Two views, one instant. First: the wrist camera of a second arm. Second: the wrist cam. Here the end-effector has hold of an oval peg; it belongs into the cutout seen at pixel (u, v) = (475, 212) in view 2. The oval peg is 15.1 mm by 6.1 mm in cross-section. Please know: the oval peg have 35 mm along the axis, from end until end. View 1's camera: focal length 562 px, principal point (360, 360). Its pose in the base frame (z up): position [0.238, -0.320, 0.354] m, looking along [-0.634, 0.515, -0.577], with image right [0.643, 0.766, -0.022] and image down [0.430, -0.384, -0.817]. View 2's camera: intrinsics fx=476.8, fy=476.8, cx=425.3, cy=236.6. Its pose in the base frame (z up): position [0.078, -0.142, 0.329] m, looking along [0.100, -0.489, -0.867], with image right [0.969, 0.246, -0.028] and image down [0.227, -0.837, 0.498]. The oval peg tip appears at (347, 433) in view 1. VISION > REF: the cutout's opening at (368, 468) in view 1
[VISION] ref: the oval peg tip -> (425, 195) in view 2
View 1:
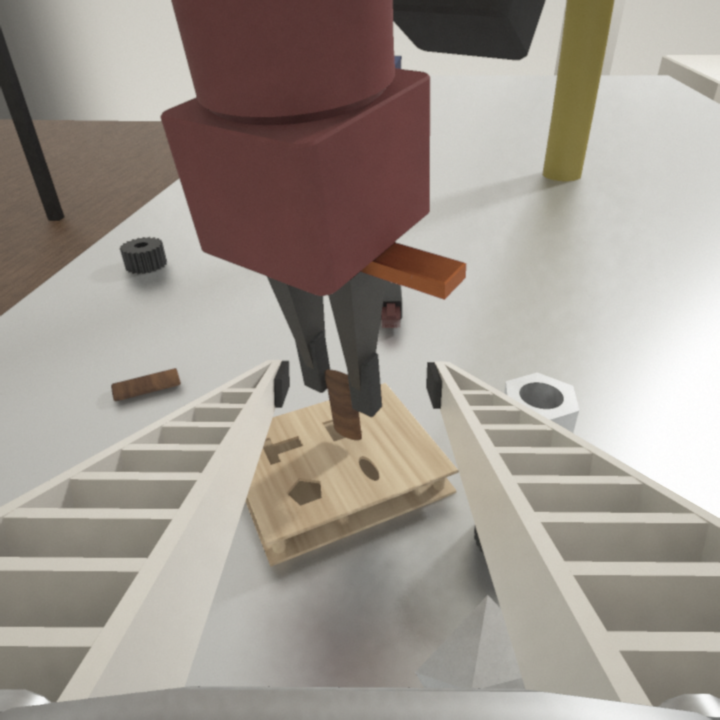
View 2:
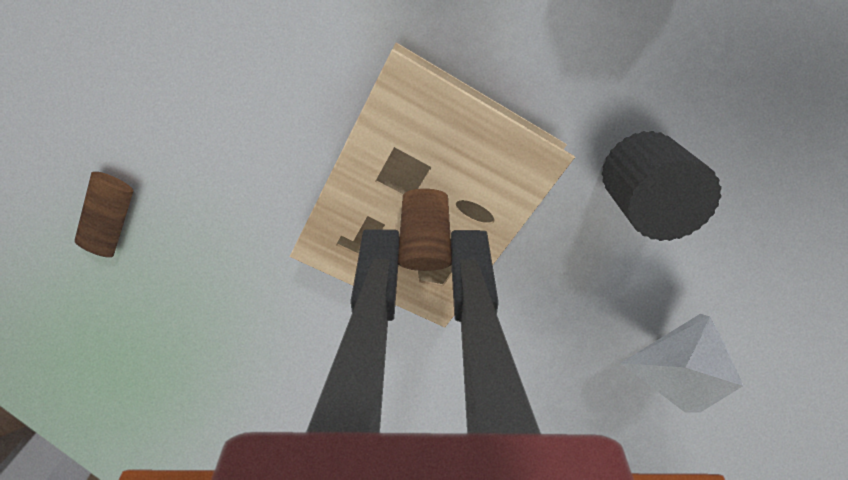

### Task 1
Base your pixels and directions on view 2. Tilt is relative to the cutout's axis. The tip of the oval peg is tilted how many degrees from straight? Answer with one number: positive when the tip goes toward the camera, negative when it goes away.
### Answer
+7.8°
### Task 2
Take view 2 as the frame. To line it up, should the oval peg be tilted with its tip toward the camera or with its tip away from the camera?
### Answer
Tilt it 7.8° with its tip away from the camera.
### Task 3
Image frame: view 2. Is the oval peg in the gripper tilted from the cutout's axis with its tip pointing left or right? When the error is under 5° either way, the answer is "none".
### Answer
none
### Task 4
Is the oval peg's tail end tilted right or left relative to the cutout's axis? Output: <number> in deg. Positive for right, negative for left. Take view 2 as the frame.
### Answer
0.9
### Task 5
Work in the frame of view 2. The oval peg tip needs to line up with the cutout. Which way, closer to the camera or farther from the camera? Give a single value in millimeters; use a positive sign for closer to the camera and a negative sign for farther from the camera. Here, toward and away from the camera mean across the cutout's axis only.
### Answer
-9.6
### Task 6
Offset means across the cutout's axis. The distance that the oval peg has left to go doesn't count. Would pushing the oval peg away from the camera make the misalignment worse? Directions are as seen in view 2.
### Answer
No
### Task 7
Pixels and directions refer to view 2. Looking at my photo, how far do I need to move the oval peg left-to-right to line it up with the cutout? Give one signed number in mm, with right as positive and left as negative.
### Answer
+16.7 mm
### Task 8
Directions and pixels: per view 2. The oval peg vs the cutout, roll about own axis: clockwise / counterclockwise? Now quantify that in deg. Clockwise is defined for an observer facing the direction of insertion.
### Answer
28.8° counterclockwise
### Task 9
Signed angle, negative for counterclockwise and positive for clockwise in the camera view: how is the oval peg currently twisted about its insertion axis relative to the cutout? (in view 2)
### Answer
-28.8°
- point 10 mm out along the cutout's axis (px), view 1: (368, 451)
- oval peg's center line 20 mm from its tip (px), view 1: (343, 402)
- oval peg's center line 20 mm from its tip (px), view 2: (425, 231)
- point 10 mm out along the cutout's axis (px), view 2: (477, 226)
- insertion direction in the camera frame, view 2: [0.03, -0.50, 0.87]
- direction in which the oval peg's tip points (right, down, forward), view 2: [0.00, -0.61, 0.79]
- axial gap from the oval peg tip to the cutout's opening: 4.5 mm
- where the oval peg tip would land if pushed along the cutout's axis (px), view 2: (425, 189)
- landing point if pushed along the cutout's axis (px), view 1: (348, 440)
